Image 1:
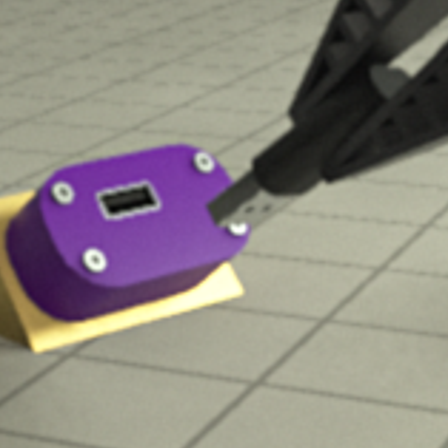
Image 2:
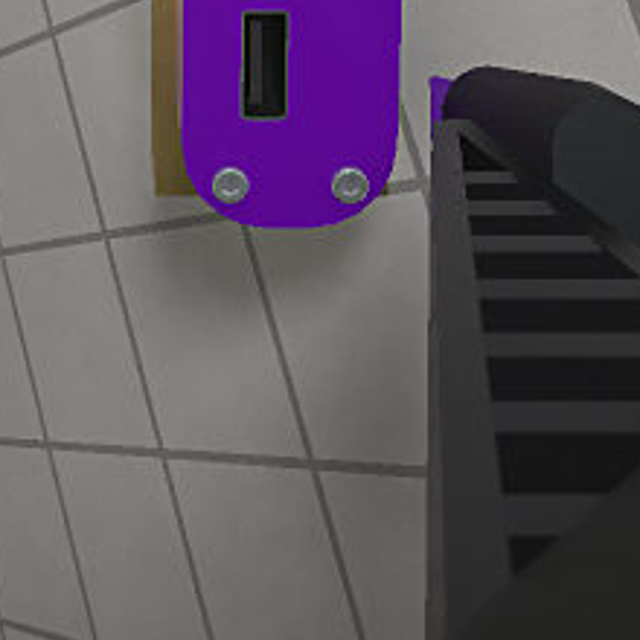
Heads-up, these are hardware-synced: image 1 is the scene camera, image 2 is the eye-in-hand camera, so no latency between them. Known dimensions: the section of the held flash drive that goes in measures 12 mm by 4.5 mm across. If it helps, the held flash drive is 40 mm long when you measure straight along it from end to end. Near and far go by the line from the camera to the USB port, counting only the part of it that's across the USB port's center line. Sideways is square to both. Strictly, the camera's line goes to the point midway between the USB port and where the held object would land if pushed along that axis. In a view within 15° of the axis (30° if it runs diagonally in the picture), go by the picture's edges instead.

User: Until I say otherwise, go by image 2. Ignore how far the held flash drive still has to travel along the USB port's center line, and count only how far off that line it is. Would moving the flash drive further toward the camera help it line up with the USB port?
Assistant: Yes

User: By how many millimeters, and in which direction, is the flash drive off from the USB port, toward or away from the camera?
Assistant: 7.9 mm away from the camera

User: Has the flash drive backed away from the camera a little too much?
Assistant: Yes

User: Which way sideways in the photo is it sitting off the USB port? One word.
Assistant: right

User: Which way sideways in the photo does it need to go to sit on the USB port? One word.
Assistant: left

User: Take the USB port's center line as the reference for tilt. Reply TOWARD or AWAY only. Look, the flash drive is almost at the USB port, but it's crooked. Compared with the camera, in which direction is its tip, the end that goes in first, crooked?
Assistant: AWAY

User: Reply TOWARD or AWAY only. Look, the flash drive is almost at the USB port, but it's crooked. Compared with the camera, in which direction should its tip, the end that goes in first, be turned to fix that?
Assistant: TOWARD
